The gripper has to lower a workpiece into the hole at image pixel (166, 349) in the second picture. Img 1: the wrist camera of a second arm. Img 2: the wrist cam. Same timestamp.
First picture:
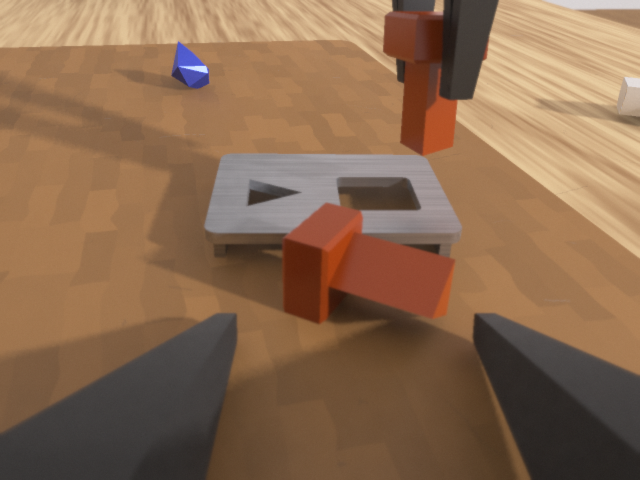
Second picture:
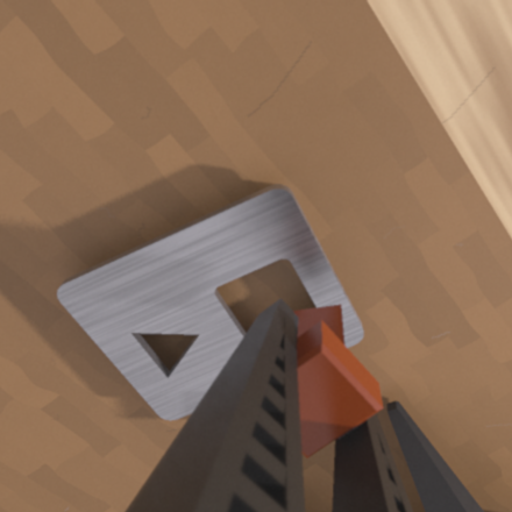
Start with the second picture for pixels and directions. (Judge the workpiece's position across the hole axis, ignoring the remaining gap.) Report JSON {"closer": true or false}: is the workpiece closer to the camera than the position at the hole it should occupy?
{"closer": true}
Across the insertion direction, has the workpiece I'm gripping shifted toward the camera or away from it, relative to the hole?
It has shifted toward the camera.
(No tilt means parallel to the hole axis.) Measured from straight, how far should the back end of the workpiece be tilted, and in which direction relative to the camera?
5.7°, away from the camera
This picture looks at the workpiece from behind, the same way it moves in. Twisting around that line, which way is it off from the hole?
Counterclockwise.
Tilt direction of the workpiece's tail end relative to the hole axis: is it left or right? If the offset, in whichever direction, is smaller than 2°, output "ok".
left
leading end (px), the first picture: [425, 148]
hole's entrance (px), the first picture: [266, 192]
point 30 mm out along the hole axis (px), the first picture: [264, 86]
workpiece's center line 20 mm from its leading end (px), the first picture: [431, 72]
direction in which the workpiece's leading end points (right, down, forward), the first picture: [-0.01, 0.92, 0.39]
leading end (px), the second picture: [314, 323]
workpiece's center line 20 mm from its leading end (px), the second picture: [314, 366]
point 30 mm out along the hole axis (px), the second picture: [145, 427]
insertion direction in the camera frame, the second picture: [-0.13, -0.51, 0.85]
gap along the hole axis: 14.4 mm
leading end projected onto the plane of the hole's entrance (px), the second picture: [311, 293]
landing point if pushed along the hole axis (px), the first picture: [419, 196]
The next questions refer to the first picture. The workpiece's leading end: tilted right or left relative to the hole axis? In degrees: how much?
1.2° right
